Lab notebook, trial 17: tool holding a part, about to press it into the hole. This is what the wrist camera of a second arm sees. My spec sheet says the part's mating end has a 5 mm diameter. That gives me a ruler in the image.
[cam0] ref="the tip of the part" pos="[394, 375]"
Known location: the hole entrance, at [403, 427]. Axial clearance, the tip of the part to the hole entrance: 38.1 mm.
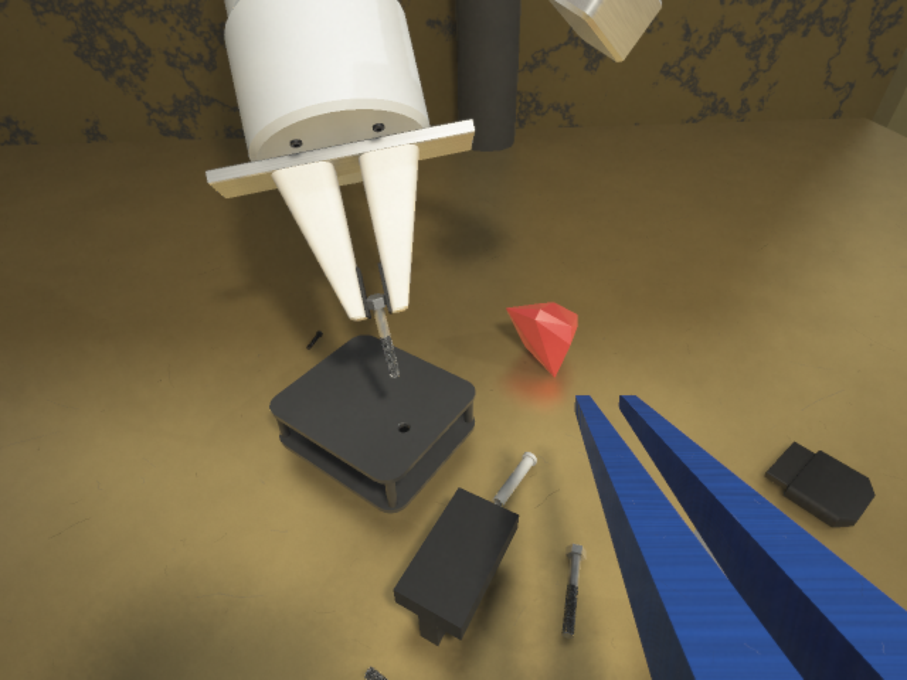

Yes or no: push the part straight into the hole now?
No. Swing the part's top 6.9° right and 15.9° toward the camera, pivoting on its lower end. Shift the part 0.15 cm right and 0.16 cm away from the camera. Then guide it straight in.
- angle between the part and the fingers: 27.3°
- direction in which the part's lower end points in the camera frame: [0.17, 0.89, 0.41]
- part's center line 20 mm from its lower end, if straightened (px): [391, 342]
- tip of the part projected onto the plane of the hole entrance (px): [401, 430]
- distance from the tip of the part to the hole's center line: 0.22 cm
